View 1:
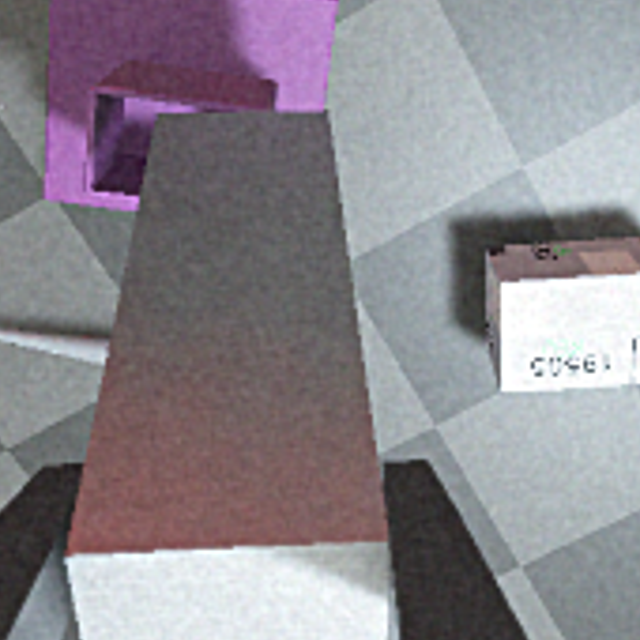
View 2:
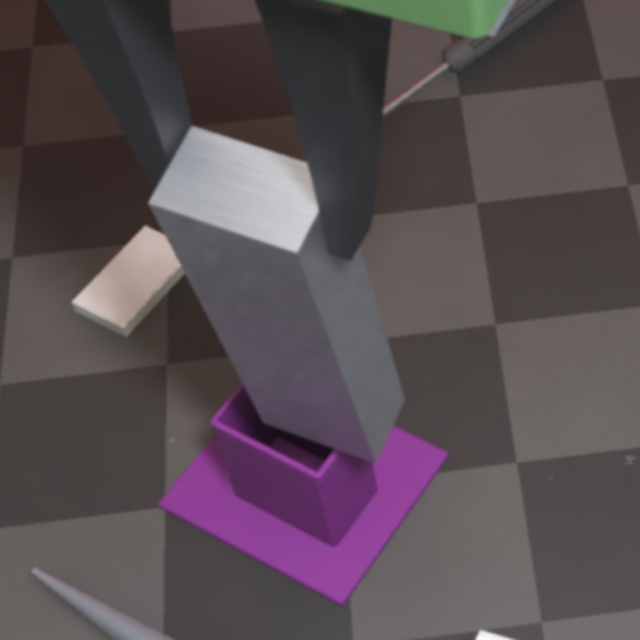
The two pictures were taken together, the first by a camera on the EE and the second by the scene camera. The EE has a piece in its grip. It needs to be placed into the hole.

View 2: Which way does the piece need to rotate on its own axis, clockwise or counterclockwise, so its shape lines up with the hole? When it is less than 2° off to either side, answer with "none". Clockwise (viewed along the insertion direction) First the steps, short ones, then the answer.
Across its tip, its midline runs from [279, 391] to [390, 431]
Matched to the hole, that would run from [283, 384] to [386, 439]
So it's rolled about 8° counterclockwise
Answer: Clockwise
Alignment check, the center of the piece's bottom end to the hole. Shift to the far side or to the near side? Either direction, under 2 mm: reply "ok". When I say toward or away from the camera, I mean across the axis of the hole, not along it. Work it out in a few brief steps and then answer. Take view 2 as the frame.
View 2: tip at [334, 411], hole at [287, 418]
View 1: tip at [245, 158], hole at [176, 153]
Let g be the gap along the axis, d the offset away from view 2's camera, and s the offset to the right in view 2
s ≈ 13.0 mm
In view 2 it looks -1.3 mm out along the axis: 0.57 g + 0.82 d - 0.02 s = -1.3
In view 1 it looks 12.2 mm across the axis (right is positive): -0.95 d + 0.31 s = 12.2
Solving: g = 10.5 mm, d = -8.6 mm
Answer: Far side
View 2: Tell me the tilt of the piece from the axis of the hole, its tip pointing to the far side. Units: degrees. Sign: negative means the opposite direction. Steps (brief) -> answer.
Tip at [334, 411]
50 mm back along its center line: [303, 335]
If it were straight, that would be at [310, 299]
The difference has a component of 30.1 px to the near side
At about 3.16 px/mm, that's 30.1 / 3.16 = 9.5 mm
Its back end leans asin(9.5 / 50) = 11° that way, so its tip points to the far side
Answer: 11
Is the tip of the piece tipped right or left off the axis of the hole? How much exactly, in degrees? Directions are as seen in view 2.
Right, 4°
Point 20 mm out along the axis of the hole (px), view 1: [162, 175]
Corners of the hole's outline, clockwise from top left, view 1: [95, 92], [263, 115], [252, 211], [90, 190]
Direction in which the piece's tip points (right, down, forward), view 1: [-0.07, -0.56, 0.83]
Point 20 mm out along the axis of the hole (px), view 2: [276, 377]
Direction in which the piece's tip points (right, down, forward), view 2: [0.06, 0.46, 0.89]
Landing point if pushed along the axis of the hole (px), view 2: [338, 431]
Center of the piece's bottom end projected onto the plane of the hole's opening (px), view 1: [249, 147]
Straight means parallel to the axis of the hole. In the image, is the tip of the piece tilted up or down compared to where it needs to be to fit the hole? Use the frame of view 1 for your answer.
up
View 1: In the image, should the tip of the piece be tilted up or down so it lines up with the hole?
down
